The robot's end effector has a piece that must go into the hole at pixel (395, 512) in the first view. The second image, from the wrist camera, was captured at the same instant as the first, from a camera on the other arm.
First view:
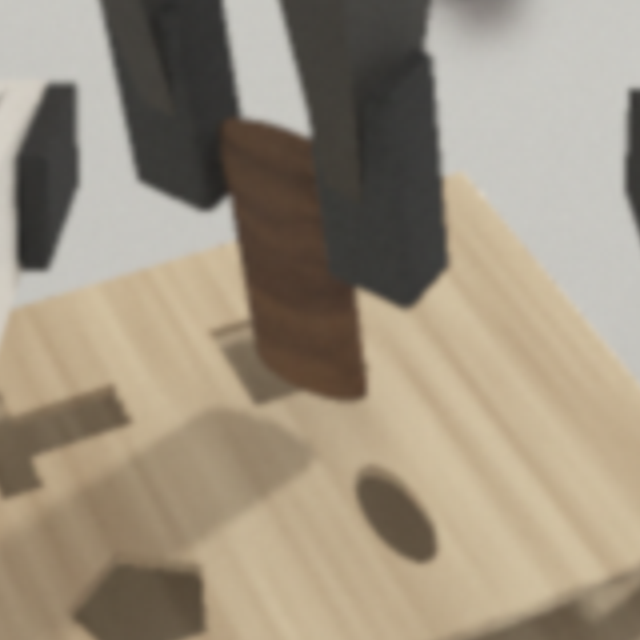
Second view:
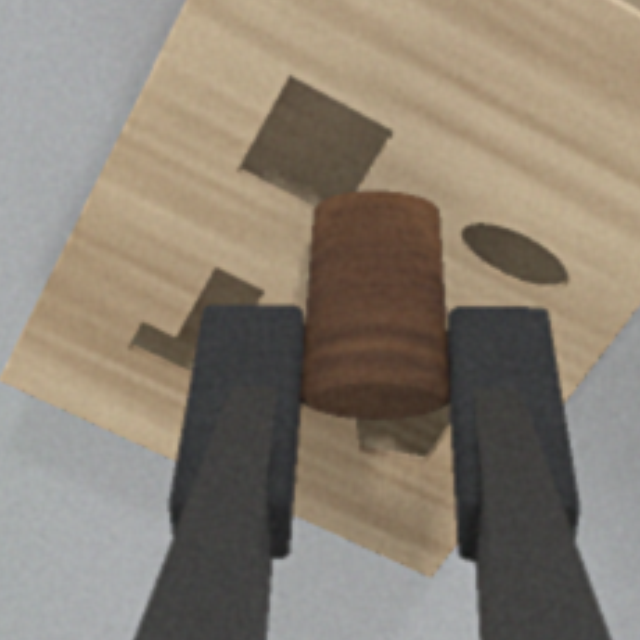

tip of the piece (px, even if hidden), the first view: (311, 372)
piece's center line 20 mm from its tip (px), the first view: (293, 248)
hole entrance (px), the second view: (515, 257)
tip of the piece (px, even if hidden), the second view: (376, 209)
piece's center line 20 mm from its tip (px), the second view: (376, 310)
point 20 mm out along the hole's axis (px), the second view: (526, 338)
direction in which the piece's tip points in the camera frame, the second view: [0.00, -0.61, 0.79]
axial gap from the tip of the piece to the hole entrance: 5 mm
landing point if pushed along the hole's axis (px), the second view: (377, 193)
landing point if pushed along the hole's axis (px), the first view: (313, 402)
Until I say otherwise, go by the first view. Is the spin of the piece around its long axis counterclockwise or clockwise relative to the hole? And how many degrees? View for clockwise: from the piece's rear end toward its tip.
28.8° counterclockwise
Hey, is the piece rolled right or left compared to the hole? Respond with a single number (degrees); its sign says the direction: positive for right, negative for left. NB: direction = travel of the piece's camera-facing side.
28.8
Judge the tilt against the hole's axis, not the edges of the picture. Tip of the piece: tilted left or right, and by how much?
Right by 3.6°
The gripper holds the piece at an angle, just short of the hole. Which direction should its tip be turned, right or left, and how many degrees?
Left, 3.6 degrees
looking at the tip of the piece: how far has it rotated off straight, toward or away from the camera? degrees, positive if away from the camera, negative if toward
+7.0°
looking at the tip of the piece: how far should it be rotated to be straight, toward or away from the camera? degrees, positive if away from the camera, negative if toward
-7.0°
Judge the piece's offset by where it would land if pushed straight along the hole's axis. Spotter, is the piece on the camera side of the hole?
No
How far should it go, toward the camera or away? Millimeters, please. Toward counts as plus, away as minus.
+17 mm
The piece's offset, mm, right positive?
-9 mm
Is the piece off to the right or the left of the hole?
It's off to the left.
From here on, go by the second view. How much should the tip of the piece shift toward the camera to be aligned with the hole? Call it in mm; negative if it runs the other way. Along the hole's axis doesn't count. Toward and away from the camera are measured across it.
-10
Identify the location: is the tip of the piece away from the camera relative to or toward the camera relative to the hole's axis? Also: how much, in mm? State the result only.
10 mm toward
